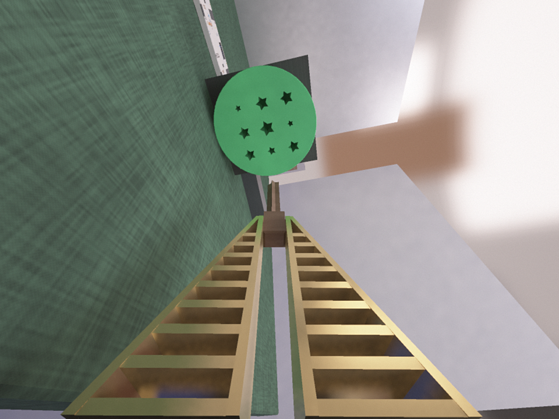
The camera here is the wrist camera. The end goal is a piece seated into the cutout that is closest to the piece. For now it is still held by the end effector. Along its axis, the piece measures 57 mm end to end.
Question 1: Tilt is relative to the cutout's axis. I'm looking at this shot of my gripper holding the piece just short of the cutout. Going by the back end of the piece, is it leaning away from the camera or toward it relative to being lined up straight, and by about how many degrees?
Away from the camera, 4°
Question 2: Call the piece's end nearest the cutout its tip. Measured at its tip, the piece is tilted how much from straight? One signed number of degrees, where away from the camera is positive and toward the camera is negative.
-4°
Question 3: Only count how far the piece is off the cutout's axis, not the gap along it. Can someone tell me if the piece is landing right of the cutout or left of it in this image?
It's landing right of it.
